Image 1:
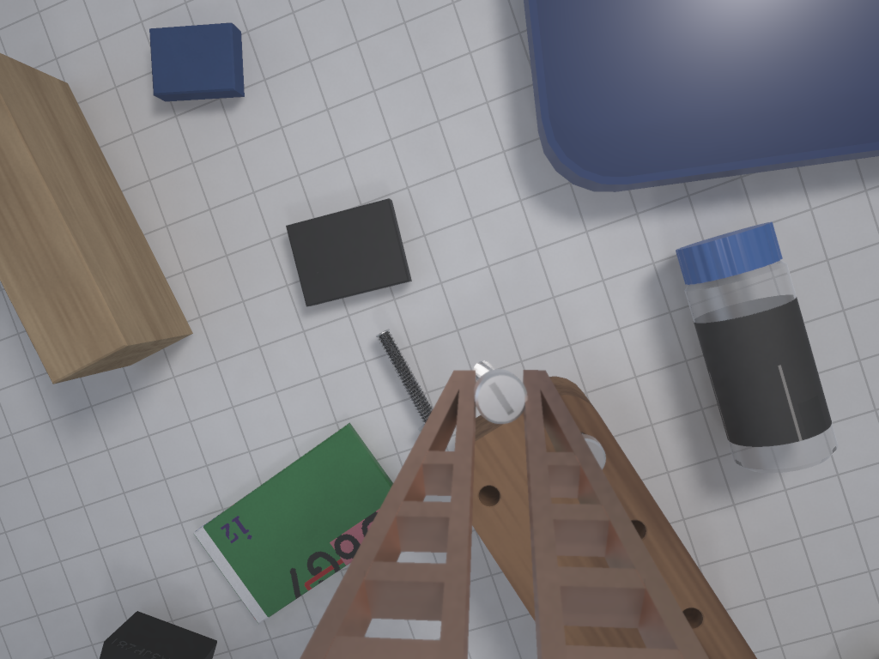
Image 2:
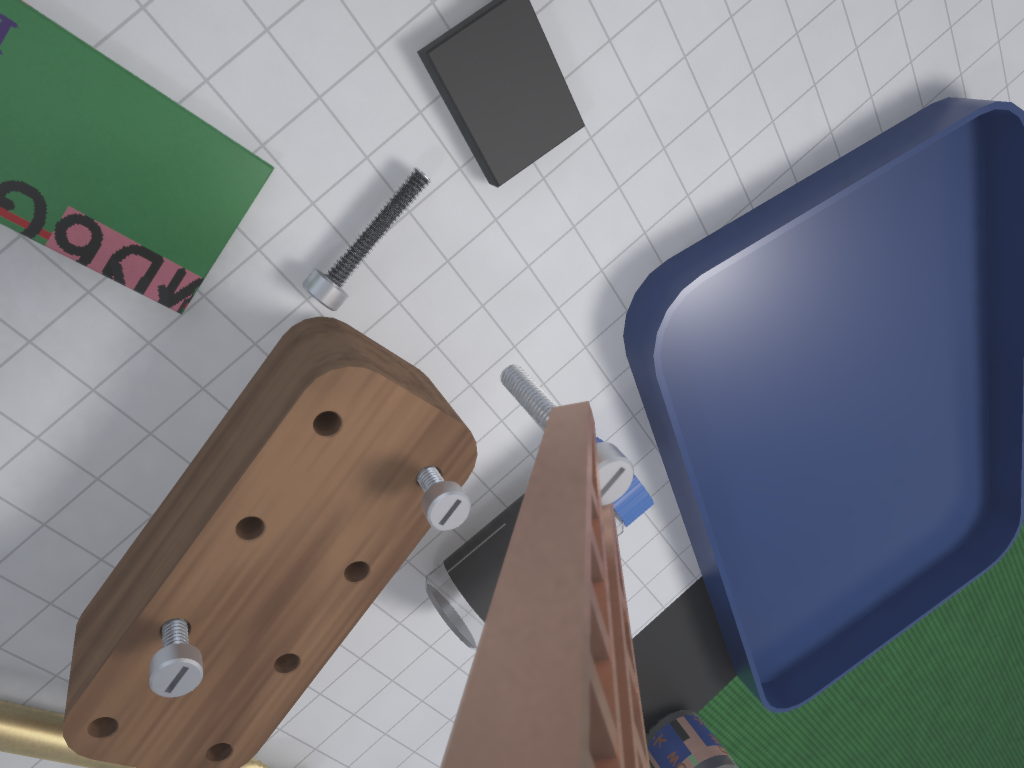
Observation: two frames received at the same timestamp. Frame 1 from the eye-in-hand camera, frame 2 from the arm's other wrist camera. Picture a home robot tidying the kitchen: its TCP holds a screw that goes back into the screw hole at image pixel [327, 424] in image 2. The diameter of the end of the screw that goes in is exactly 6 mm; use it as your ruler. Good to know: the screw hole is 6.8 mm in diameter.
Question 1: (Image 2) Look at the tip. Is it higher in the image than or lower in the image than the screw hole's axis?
higher
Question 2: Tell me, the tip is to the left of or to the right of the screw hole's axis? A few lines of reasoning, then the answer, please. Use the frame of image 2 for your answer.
Tip at (511, 375), screw hole at (327, 424)
Gap along the axis ≈ 17.6 mm
Pushed straight in, it lands at (483, 348)
Its miss has a component of 161.0 px to the right
Scale that way ≈ 3.98 px/mm
Offset = 161.0 / 3.98 = 40.5 mm
Answer: right
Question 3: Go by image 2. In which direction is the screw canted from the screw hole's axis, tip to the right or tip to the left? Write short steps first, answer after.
Tip at (511, 375)
30 mm back along its center line: (575, 445)
If it were straight, that would be at (571, 433)
The difference has a component of 5.4 px to the right
At about 4.53 px/mm, that's 5.4 / 4.53 = 1.2 mm
Its rear end leans asin(1.2 / 30) = 2° that way, so its tip points to the left
Answer: left
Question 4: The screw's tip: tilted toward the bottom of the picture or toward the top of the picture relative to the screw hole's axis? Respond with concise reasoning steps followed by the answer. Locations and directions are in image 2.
Tip at (511, 375)
30 mm back along its center line: (575, 445)
If it were straight, that would be at (571, 433)
The difference has a component of 14.0 px toward the bottom of the picture
At about 4.35 px/mm, that's 14.0 / 4.35 = 3.2 mm
Its rear end leans asin(3.2 / 30) = 6° that way, so its tip points toward the top of the picture
Answer: up
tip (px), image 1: (483, 371)
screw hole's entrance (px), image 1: (489, 496)
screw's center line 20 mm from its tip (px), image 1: (490, 382)
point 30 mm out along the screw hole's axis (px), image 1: (487, 534)
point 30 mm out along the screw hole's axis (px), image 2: (355, 488)
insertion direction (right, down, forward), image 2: [-0.39, -0.39, 0.83]
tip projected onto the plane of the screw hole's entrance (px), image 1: (484, 362)
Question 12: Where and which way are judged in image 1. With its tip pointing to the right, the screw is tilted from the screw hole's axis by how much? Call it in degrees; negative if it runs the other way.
-7
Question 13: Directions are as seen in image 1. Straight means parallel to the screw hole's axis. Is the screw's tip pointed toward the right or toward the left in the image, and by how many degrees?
Toward the left, 7°
